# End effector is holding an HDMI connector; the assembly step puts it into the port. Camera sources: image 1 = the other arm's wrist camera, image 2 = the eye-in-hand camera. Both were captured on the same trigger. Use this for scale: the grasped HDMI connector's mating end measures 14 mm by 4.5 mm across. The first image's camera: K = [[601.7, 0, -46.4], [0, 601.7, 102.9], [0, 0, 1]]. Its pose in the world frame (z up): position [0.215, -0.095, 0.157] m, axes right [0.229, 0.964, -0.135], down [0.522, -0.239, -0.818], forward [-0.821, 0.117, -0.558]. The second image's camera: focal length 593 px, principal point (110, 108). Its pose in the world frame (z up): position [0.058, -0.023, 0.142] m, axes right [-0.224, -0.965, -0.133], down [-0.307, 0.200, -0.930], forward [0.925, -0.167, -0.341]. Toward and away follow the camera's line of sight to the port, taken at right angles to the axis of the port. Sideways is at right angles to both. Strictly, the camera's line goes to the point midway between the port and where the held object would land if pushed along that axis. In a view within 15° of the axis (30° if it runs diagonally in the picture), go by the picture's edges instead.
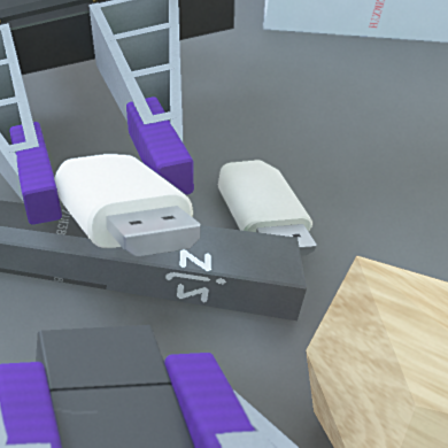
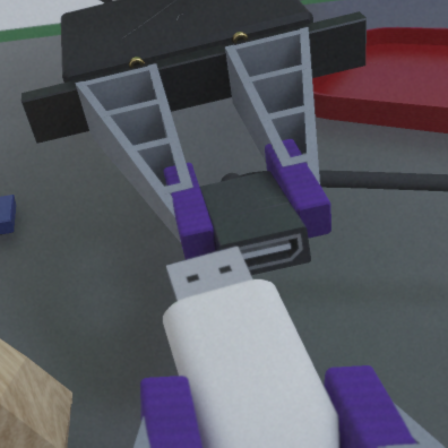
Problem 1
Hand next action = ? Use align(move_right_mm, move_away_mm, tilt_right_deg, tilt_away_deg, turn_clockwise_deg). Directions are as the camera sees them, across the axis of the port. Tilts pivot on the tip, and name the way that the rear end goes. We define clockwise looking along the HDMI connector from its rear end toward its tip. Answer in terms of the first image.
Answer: align(-16.9, 5.2, 12, -18, -2)
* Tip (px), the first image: (163, 242)
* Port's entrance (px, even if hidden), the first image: (92, 344)
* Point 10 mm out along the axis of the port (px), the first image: (79, 296)
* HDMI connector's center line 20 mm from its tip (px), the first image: (119, 199)
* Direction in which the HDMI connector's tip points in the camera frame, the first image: [0.11, 0.22, -0.97]
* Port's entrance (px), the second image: (265, 253)
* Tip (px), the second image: (202, 261)
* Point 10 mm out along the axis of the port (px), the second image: (280, 282)
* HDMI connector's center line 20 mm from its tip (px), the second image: (240, 361)
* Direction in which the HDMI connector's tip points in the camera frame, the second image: [-0.20, -0.62, 0.75]
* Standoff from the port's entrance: 12 mm
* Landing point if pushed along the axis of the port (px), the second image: (191, 227)
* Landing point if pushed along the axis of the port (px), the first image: (188, 299)
